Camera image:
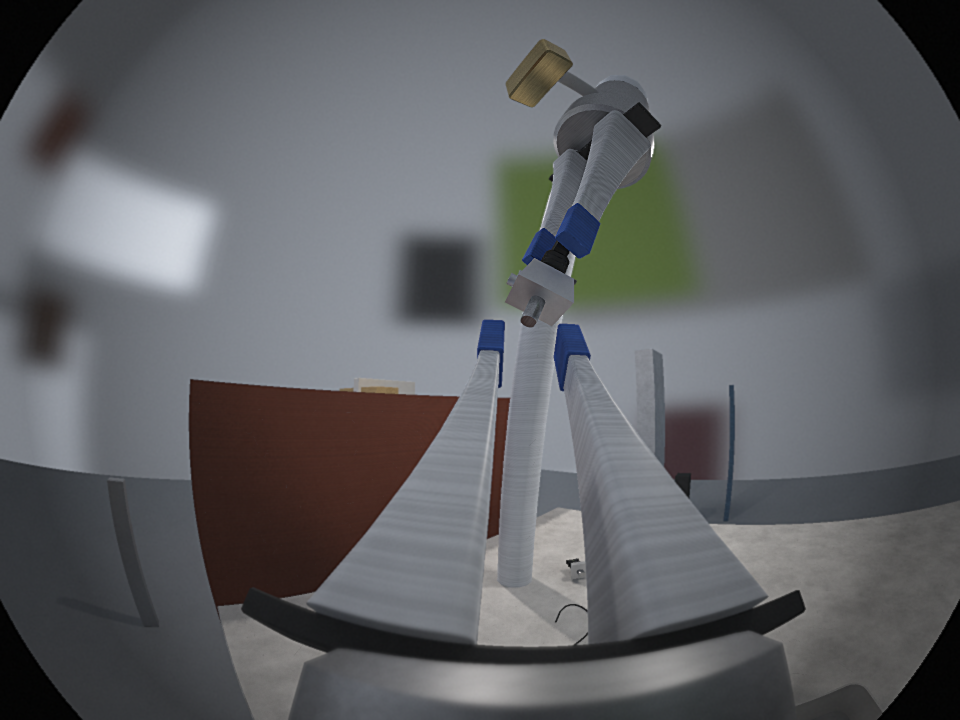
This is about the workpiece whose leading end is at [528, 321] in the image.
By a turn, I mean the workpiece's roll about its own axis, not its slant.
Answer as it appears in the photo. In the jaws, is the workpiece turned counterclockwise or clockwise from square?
Counterclockwise

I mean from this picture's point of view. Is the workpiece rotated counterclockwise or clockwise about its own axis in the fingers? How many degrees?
Counterclockwise, 18°

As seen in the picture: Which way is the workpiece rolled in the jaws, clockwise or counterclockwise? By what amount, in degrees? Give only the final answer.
Counterclockwise, 18°

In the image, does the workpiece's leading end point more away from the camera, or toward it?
Toward
